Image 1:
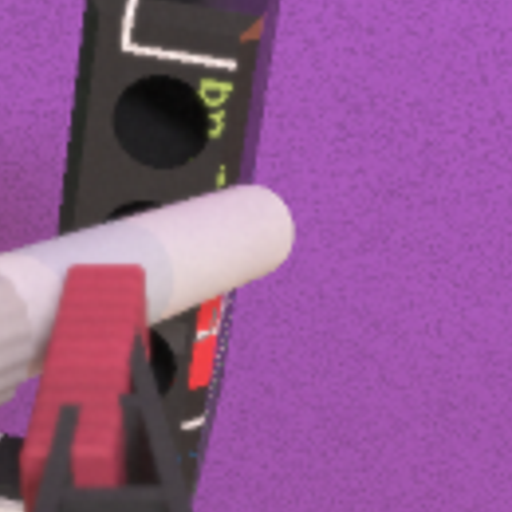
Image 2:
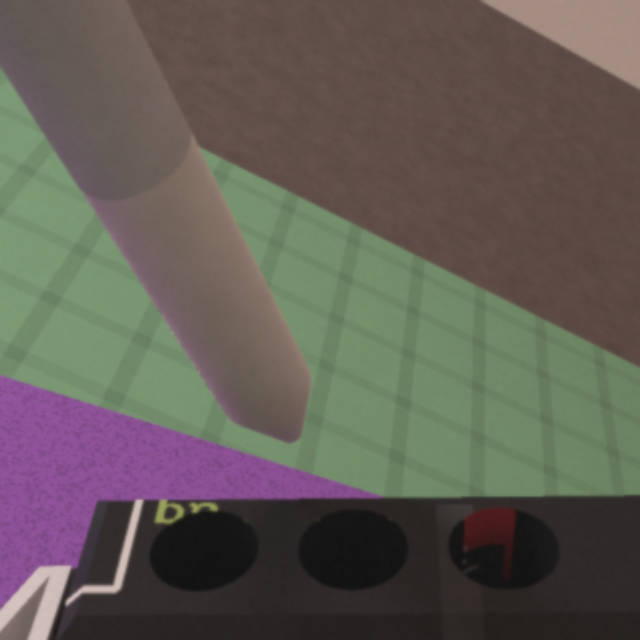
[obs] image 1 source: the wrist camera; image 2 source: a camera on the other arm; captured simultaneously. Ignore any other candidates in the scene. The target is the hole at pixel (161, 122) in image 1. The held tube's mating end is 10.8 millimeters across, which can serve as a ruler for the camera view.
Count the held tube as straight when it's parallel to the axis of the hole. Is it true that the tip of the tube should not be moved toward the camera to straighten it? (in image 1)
No

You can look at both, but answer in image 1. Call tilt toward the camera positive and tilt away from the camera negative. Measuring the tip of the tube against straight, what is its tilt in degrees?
-10.2°

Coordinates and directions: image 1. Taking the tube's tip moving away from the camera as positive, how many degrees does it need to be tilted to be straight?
-10.2°

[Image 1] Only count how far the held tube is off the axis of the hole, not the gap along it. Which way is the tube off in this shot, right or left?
It's off to the right.

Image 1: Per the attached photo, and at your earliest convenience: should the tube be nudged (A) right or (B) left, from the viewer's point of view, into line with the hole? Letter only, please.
B

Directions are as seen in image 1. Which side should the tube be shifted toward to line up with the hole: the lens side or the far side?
the lens side

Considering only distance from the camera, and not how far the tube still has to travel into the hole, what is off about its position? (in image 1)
It is too far from the camera

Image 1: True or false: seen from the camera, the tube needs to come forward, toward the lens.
True

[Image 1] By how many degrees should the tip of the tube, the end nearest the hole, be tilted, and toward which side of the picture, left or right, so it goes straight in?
18.2° to the left

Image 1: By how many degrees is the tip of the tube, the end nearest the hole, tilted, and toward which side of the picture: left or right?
18.2° to the right

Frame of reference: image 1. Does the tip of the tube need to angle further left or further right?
Further left
